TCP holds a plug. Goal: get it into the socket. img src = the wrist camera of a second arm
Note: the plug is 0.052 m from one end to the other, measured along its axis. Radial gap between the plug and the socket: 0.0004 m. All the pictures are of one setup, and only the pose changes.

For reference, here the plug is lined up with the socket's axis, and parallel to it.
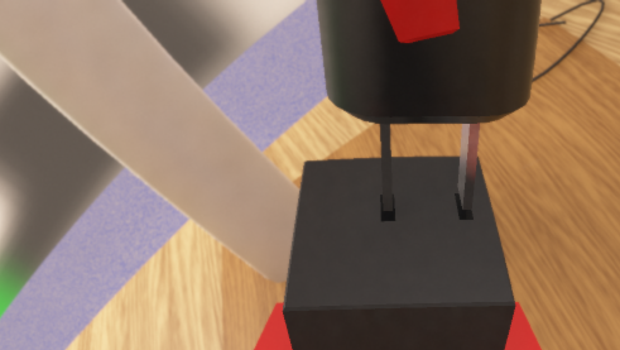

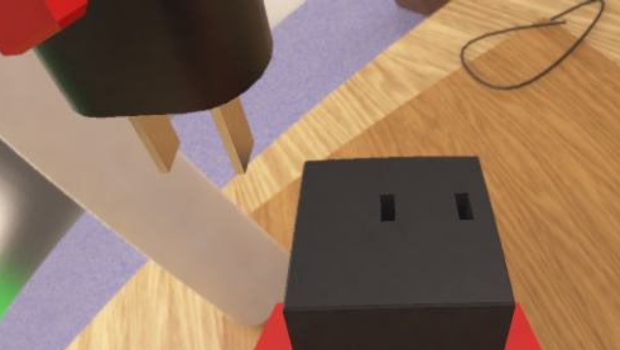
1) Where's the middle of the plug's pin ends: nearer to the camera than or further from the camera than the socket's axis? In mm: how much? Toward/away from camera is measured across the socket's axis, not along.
4.3 mm further
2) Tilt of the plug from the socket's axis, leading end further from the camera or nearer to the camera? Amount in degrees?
18° further
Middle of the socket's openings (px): [425, 206]
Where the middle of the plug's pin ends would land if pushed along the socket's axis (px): [224, 217]

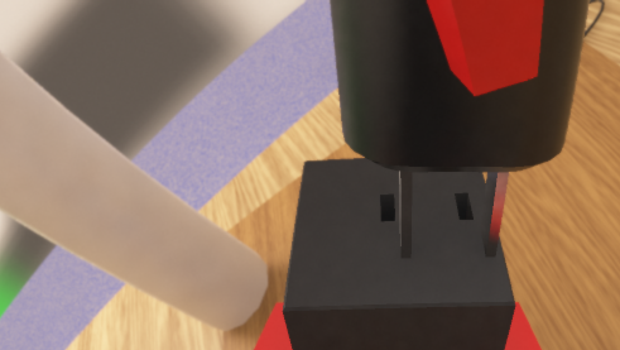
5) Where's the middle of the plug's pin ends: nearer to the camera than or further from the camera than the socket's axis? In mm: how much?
9.3 mm nearer
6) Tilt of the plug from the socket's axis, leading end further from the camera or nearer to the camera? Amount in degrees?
0°
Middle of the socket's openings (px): [425, 206]
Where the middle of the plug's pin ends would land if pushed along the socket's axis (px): [446, 245]

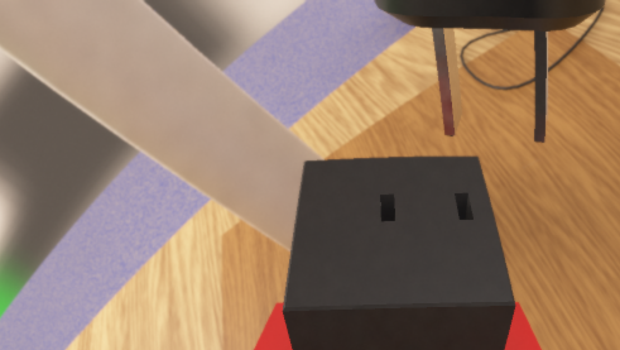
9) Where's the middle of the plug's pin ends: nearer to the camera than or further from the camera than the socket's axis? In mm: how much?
1.0 mm nearer
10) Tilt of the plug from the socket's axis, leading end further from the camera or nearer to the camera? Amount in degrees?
2° further
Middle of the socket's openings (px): [425, 206]
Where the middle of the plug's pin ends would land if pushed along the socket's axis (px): [486, 216]
